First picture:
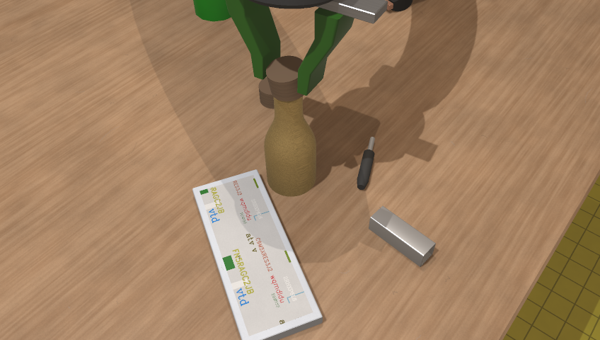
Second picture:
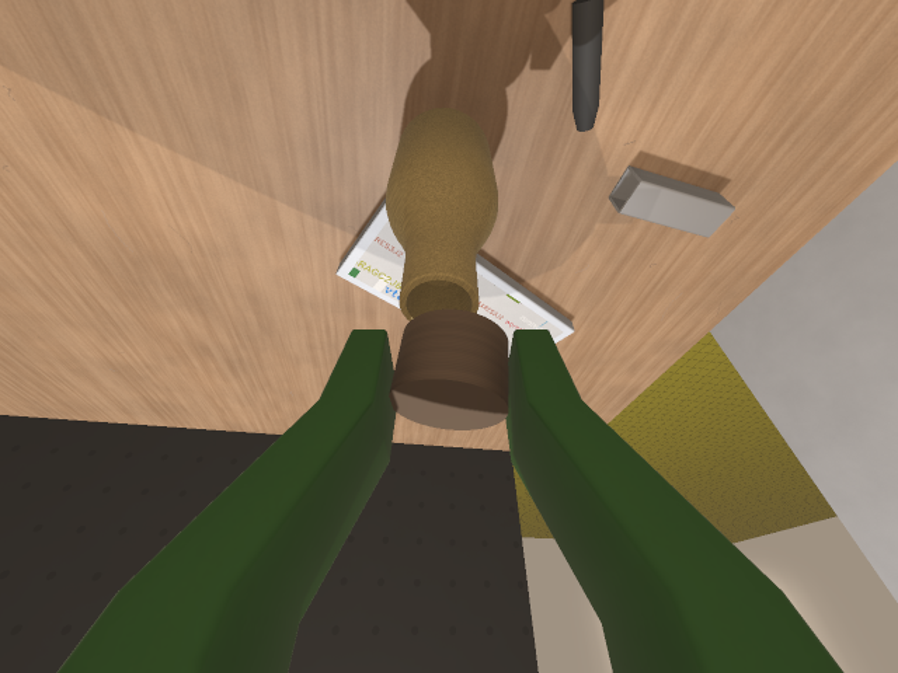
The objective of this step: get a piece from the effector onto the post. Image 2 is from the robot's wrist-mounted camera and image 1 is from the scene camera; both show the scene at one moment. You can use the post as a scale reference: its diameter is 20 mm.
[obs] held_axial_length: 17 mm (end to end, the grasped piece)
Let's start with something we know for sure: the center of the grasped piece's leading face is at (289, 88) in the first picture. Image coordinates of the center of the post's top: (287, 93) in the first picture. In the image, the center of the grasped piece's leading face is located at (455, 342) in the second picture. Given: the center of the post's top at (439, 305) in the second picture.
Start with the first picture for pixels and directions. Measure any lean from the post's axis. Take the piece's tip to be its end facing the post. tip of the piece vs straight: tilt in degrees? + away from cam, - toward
+1.9°
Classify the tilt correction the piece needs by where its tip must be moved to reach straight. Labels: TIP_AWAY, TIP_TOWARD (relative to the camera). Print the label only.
TIP_TOWARD
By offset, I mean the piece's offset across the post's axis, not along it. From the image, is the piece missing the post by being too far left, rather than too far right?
No
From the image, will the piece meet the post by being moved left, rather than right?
Yes
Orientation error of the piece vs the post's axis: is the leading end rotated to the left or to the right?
Right
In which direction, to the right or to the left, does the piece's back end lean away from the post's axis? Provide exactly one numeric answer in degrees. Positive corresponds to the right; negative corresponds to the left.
-8.1
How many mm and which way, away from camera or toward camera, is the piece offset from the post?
5.2 mm toward the camera.
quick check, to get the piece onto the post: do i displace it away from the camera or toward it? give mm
away from the camera, 5.2 mm
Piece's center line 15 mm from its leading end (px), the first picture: (285, 70)
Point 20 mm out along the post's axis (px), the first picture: (286, 69)
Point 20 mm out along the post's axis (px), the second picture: (437, 371)
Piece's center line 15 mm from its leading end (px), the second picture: (448, 400)
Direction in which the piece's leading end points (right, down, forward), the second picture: [0.10, -0.80, 0.59]
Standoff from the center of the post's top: 8.8 mm
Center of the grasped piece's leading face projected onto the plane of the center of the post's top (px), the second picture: (455, 316)
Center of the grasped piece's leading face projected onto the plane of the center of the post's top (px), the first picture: (290, 98)
